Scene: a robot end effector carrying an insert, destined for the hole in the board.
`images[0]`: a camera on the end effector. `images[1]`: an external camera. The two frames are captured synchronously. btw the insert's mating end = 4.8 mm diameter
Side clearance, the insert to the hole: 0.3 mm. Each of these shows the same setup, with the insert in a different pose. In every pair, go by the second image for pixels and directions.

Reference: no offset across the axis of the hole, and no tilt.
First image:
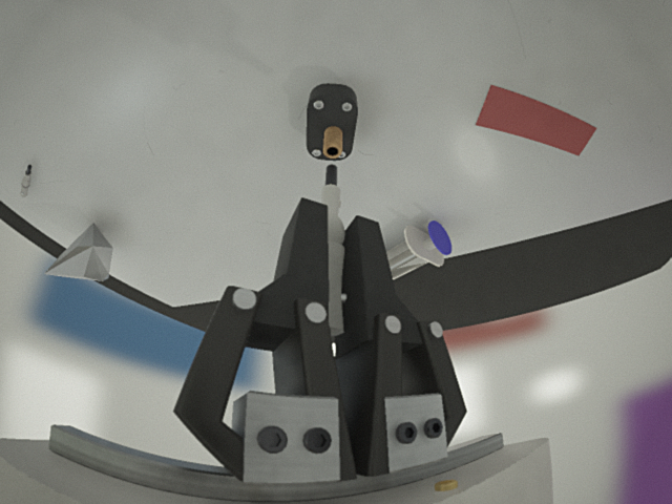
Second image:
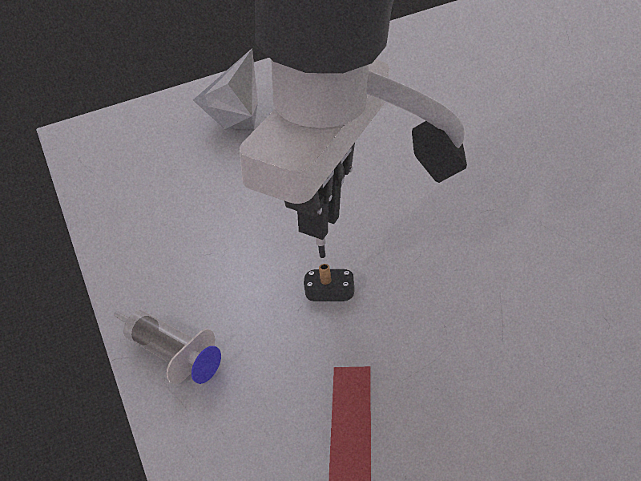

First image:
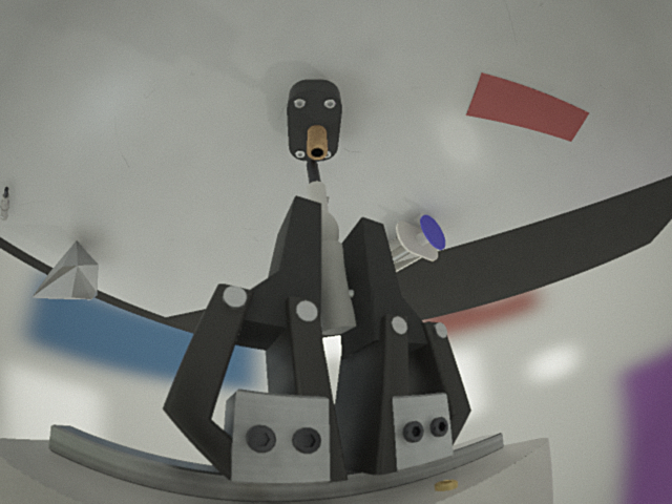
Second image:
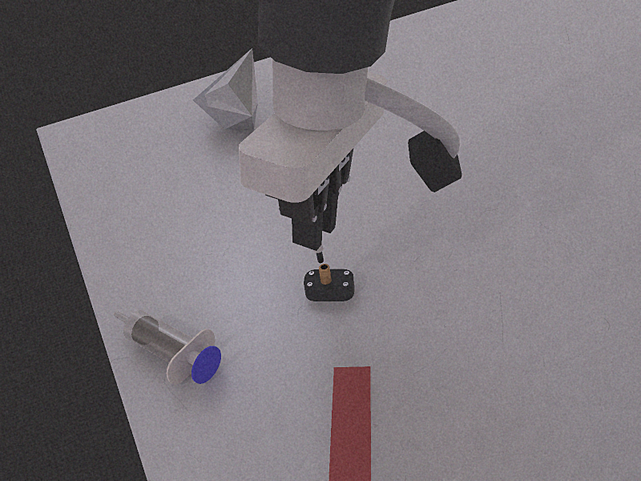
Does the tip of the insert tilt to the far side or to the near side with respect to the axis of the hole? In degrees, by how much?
6° to the far side
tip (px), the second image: (320, 260)
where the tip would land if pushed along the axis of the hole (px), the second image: (321, 265)
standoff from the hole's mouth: 4.4 mm
